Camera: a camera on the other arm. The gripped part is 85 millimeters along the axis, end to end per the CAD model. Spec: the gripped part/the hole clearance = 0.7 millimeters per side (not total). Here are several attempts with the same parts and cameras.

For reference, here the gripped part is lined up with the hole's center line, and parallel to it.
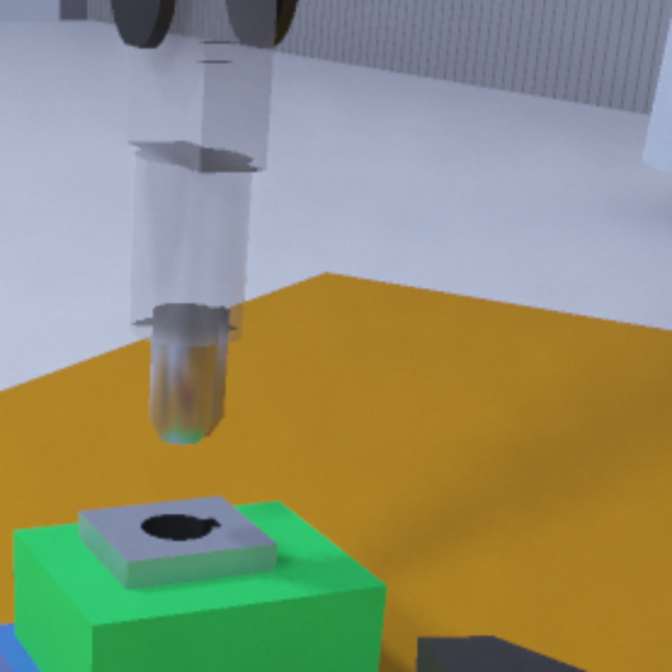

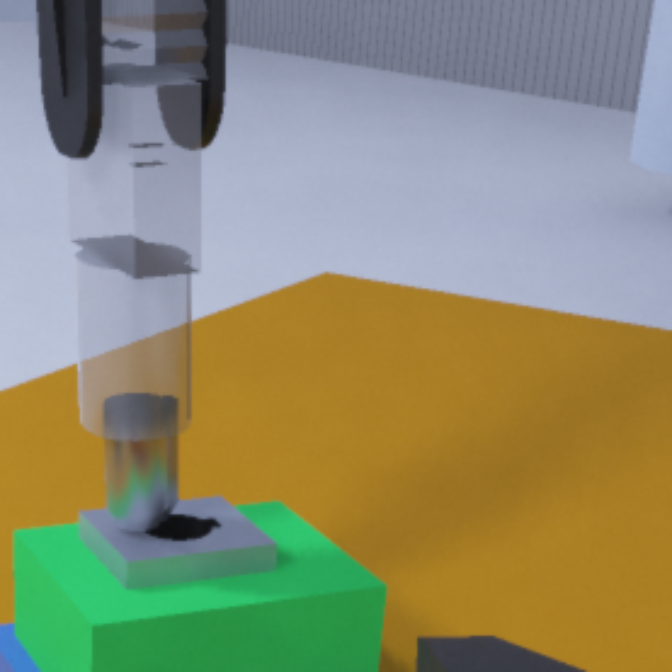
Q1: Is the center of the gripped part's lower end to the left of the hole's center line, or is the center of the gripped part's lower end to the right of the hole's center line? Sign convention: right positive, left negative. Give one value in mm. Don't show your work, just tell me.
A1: -6.0

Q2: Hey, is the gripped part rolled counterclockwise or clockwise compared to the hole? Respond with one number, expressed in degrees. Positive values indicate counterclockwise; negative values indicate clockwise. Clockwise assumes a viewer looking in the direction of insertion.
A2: 0

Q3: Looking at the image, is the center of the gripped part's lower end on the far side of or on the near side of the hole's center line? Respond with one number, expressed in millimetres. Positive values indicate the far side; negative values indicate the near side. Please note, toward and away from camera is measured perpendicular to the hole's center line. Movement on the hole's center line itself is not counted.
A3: -0.4

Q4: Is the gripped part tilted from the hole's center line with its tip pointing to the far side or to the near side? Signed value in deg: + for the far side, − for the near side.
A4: 1

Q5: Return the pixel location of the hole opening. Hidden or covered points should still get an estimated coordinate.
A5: [176, 527]

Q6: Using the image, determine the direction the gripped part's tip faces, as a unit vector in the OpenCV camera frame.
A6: [0.01, 0.91, 0.42]
